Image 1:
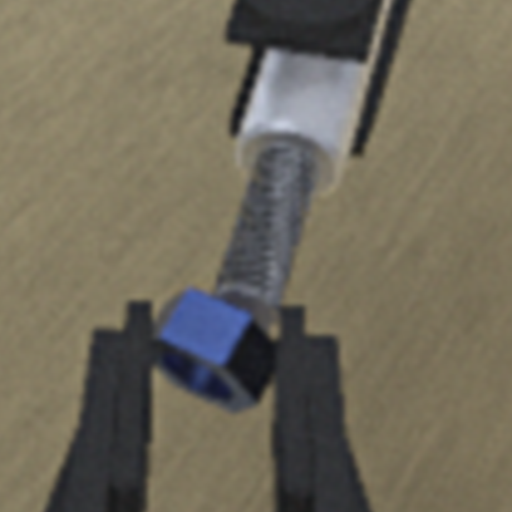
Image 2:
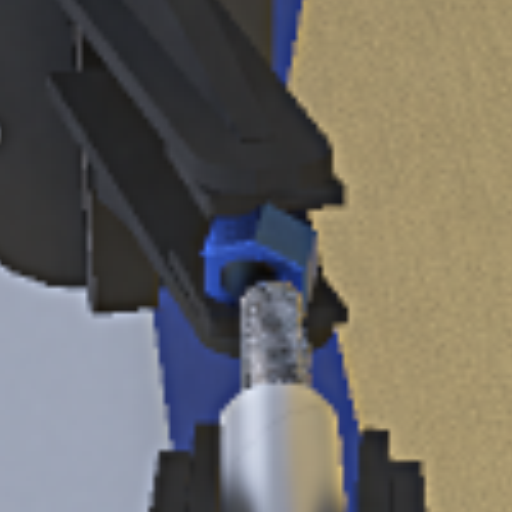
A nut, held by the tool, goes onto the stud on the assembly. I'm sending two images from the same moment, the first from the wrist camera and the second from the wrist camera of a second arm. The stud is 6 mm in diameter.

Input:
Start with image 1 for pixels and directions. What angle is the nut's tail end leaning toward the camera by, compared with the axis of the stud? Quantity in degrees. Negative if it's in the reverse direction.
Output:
-17
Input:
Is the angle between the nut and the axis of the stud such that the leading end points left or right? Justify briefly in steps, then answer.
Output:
Leading end at (227,324)
10 mm back along its center line: (167,428)
If it were straight, that would be at (196,422)
The difference has a component of 27.1 px left
At about 12.87 px/mm, that's 27.1 / 12.87 = 2.1 mm
Its tail end leans asin(2.1 / 10) = 12° that way, so its leading end points right
Answer: Right
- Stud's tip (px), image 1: (242,313)
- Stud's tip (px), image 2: (272,306)
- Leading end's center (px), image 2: (254,283)
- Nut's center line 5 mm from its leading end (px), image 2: (267,244)
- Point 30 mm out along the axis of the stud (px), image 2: (266,144)
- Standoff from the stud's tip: 2.8 mm
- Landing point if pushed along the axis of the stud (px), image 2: (254,300)
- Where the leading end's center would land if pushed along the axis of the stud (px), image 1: (235,299)
